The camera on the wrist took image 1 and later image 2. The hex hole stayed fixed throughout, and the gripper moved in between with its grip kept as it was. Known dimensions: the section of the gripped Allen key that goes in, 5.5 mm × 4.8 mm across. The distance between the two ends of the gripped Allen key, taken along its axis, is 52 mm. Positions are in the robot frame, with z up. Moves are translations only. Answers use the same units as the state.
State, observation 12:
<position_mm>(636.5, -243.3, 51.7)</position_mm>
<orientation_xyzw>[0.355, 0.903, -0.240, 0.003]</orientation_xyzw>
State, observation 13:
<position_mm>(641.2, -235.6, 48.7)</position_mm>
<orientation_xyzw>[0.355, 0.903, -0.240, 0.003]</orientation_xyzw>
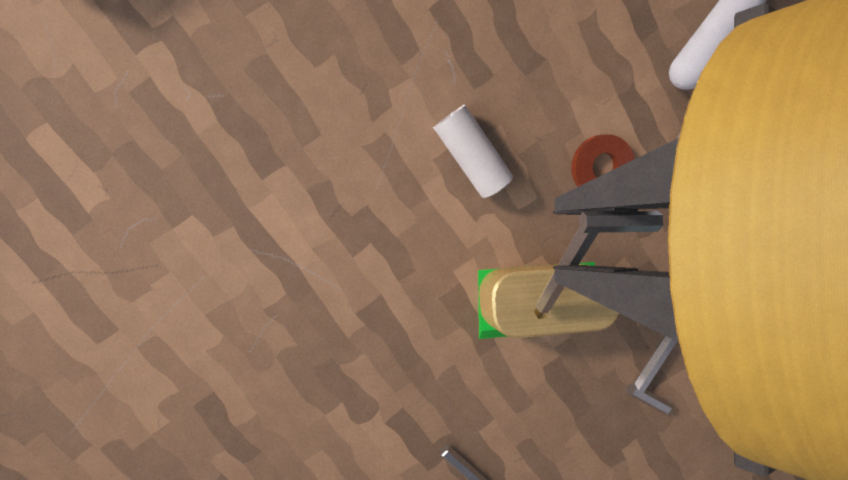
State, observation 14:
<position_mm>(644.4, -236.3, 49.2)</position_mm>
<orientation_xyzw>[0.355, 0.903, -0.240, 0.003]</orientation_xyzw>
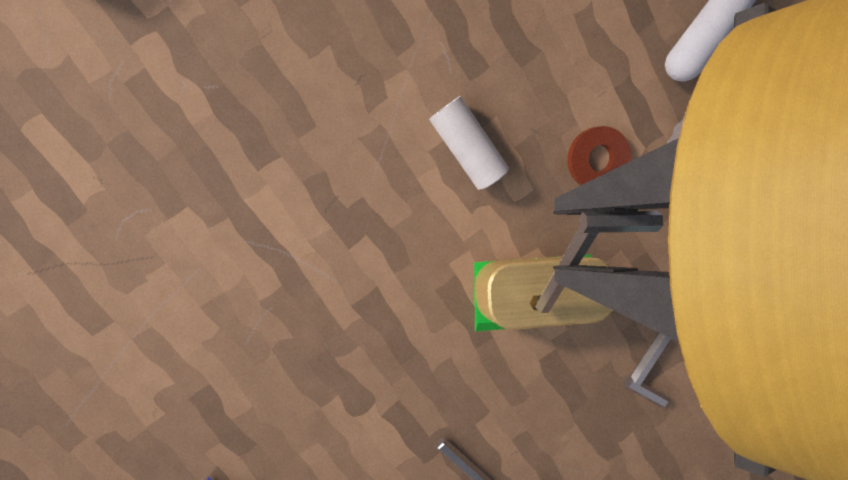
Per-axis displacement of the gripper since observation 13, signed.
(3.2, -0.7, 0.5)
